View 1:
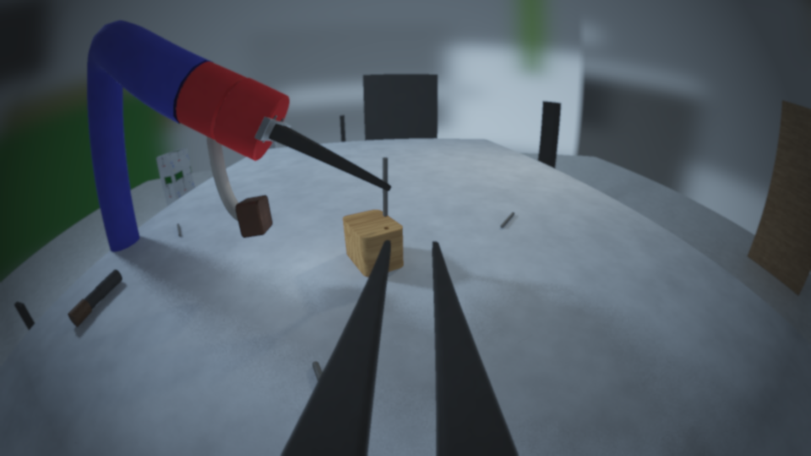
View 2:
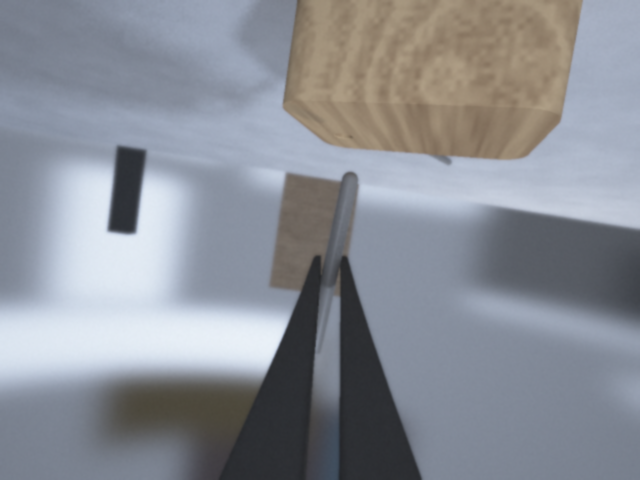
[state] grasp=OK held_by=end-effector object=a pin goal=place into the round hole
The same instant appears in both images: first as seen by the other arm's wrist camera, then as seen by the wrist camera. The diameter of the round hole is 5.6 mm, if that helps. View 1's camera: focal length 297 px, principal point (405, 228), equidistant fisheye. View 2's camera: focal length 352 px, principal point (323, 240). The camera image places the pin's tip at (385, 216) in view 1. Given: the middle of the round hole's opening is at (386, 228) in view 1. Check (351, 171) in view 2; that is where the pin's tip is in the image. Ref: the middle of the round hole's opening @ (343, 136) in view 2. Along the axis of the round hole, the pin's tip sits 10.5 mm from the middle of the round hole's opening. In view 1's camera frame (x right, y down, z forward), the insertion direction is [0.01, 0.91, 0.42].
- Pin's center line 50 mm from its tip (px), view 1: (385, 167)
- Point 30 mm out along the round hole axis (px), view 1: (385, 199)
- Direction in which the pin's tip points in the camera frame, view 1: [-0.02, 0.88, 0.47]
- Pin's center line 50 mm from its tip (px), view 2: (318, 324)
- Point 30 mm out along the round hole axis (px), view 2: (329, 231)
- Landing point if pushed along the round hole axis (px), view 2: (356, 138)
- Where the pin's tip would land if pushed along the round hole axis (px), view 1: (385, 226)
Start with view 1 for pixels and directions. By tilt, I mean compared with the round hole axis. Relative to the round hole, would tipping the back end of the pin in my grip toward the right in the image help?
No
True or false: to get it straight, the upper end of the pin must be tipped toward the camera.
False
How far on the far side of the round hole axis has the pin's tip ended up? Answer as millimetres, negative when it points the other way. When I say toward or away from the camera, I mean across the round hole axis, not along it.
+4
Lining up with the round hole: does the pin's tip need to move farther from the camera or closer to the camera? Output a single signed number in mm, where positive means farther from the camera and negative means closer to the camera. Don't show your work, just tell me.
-4
